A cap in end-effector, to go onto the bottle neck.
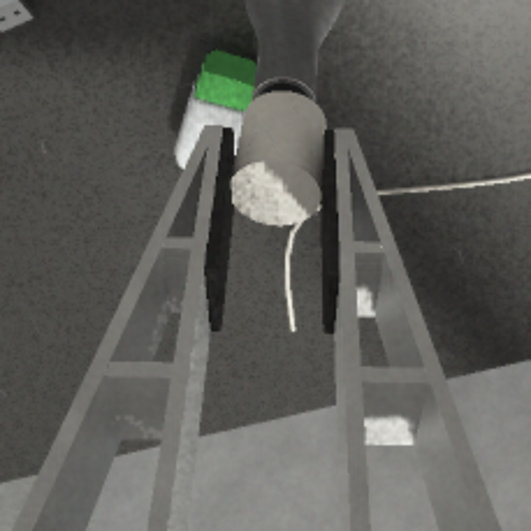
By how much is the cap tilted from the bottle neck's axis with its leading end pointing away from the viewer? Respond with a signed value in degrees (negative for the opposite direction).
-0.6
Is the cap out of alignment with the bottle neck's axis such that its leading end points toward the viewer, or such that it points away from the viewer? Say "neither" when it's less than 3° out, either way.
neither
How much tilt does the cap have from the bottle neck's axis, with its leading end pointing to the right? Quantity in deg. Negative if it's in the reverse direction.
2.0
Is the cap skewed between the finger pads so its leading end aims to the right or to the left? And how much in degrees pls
3.7° right
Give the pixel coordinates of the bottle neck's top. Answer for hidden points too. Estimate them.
(283, 103)
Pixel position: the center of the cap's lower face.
(284, 123)
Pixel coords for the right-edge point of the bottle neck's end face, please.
(315, 106)
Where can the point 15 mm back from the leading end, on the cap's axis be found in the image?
(277, 173)
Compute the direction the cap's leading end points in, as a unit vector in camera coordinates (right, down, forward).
[0.08, -0.68, 0.73]
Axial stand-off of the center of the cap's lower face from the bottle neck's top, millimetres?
5.1 mm
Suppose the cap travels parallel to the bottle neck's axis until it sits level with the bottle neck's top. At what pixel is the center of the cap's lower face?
(286, 107)
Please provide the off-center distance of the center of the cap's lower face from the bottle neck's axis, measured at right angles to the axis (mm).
1.1
